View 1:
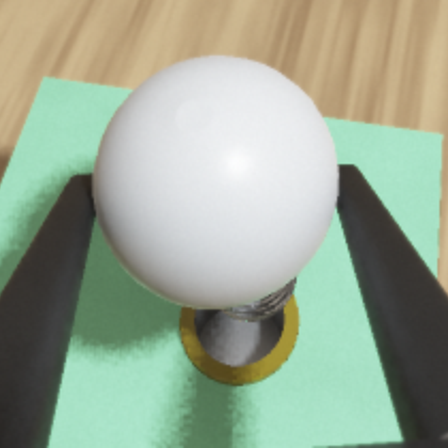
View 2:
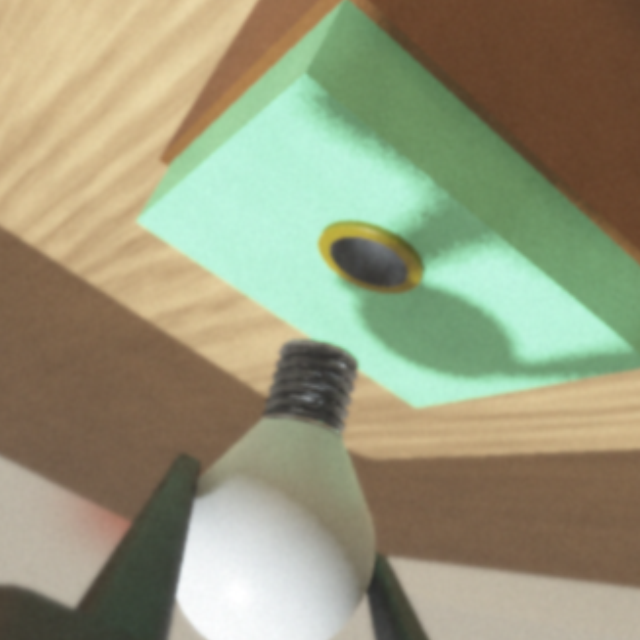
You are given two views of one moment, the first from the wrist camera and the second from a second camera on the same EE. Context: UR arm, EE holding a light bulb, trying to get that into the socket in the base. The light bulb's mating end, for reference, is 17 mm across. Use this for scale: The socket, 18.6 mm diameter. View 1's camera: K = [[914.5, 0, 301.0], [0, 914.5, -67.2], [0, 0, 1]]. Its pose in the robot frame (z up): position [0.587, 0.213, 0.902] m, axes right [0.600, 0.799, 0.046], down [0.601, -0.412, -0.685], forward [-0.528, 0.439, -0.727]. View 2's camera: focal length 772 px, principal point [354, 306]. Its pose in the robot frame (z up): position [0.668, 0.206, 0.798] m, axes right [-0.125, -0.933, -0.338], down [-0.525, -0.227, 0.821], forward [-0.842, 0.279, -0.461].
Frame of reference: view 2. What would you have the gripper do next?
Swing the light bulb's back end 9 degrees to the left, pivoting on its leading end. Shift the light bulb 1.9 mm to the right and 2.9 mm further from the camera. Then slide it straight in.
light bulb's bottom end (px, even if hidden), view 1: [253, 277]
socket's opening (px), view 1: [239, 318]
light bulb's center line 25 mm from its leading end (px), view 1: [231, 217]
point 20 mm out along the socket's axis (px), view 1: [239, 278]
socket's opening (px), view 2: [368, 262]
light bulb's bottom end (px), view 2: [320, 354]
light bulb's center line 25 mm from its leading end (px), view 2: [291, 474]
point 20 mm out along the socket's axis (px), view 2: [337, 338]
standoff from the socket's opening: 26.2 mm
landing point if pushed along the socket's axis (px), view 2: [363, 253]
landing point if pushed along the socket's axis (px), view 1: [252, 329]
